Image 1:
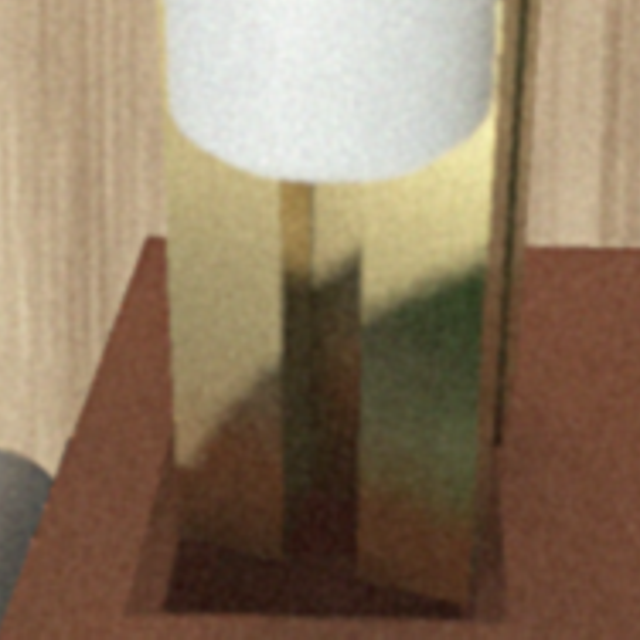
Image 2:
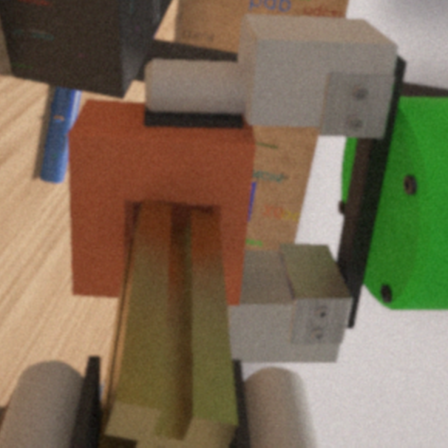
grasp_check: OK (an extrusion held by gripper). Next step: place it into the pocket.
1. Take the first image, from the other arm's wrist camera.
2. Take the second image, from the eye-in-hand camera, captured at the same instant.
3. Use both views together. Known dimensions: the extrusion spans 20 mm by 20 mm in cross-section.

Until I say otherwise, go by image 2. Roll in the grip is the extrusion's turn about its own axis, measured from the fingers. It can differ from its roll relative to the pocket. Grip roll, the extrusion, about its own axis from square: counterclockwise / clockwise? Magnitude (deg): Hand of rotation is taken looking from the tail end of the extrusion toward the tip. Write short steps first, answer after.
Across its tip, its midline runs from (133, 230) to (208, 247)
Square in the fingers, that would run from (132, 237) to (209, 240)
So it's rolled about 13° clockwise
Final answer: Clockwise, 13 deg

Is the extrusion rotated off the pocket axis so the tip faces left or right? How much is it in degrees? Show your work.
Tip at (171, 238)
50 mm back along its center line: (162, 429)
If it were straight, that would be at (150, 428)
The difference has a component of 11.8 px right
At about 5.83 px/mm, that's 11.8 / 5.83 = 2.0 mm
Its tail end leans asin(2.0 / 50) = 2° that way, so its tip points left
Final answer: Left, 2 deg

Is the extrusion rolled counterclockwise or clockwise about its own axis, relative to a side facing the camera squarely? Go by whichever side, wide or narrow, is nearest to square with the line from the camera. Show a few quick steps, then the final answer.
Across its tip, its midline runs from (133, 230) to (208, 247)
Square to the camera, that would run from (132, 237) to (209, 240)
So it's rolled about 13° clockwise
Final answer: Clockwise

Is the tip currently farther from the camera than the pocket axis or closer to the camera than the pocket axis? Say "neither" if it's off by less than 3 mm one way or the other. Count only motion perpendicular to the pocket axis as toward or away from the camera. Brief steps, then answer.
Image 2: tip at (171, 238), pocket at (170, 242)
Image 1: tip at (362, 448), pocket at (331, 464)
Let g be the gap along the axis, d the offset away from image 2's camera, and s the offset to the right in image 2
s ≈ 0.0 mm
In image 2 it looks -0.8 mm out along the axis: 0.62 g + 0.78 d = -0.8
In image 1 it looks 2.2 mm across the axis (right is positive): -0.99 d - 0.12 s = 2.2
Solving: g = 1.5 mm, d = -2.2 mm
Final answer: neither

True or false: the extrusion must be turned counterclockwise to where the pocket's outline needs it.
True

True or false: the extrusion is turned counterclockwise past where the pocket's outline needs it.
False
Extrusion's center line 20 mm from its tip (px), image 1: (366, 221)
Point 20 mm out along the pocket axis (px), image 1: (334, 232)
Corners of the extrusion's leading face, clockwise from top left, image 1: (281, 327), (517, 374), (467, 605), (179, 535)
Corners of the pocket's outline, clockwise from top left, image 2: (132, 205), (213, 211), (208, 276), (130, 271)
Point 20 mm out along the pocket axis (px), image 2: (164, 299)
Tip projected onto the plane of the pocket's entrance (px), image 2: (171, 235)
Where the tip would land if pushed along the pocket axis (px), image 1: (361, 465)
